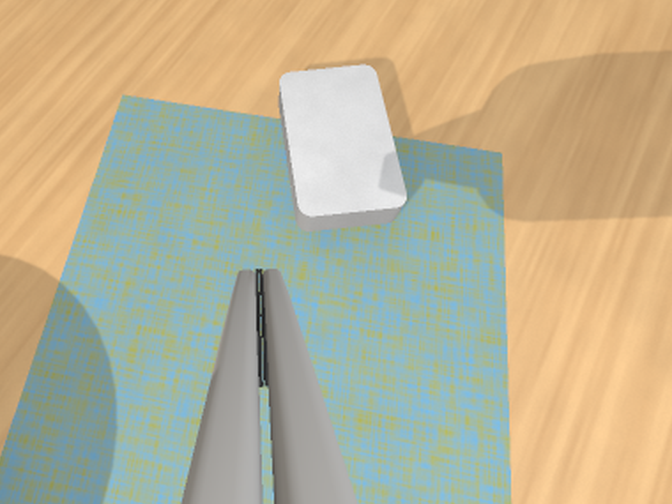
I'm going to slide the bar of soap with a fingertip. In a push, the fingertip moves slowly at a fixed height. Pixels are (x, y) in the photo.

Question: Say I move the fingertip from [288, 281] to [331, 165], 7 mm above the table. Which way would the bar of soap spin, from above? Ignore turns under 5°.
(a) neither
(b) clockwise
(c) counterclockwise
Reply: a
